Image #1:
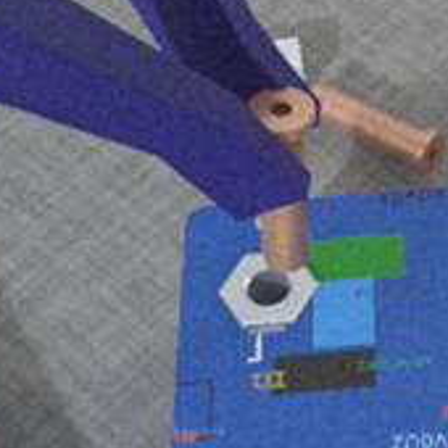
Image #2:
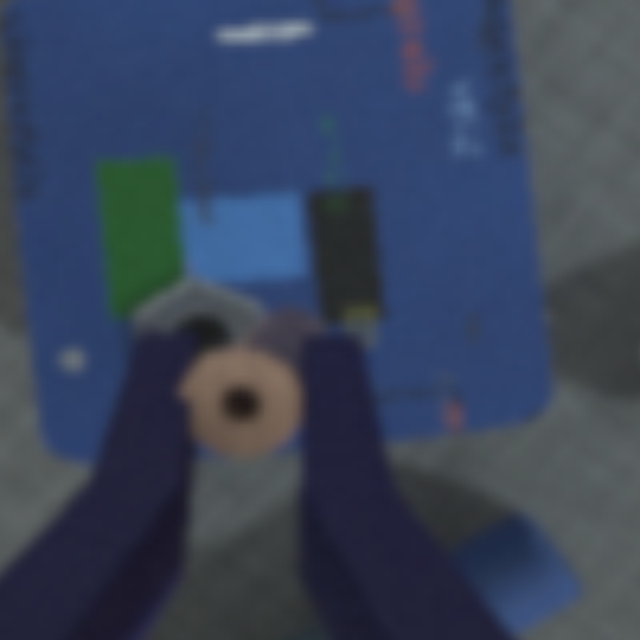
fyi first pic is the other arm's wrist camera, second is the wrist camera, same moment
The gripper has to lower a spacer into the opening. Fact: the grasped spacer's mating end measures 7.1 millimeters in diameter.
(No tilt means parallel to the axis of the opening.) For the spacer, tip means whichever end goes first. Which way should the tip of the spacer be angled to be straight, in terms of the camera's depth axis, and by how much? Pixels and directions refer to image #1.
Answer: Away from the camera, 5°

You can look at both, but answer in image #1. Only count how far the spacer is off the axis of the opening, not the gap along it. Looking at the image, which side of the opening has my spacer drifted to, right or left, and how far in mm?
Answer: Right, 3.8 mm

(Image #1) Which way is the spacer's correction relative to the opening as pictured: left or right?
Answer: Left

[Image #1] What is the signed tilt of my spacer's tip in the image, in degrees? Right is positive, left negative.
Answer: -7°

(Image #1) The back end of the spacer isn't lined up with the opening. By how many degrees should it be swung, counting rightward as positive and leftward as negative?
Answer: -7°

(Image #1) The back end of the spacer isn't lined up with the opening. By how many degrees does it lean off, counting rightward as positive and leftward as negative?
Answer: +7°

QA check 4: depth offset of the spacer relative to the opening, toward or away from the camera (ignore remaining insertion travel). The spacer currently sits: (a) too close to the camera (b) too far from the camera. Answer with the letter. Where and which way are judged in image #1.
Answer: a

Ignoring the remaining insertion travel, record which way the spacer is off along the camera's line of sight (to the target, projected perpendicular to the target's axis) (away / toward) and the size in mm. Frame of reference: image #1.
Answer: Toward, 11.6 mm
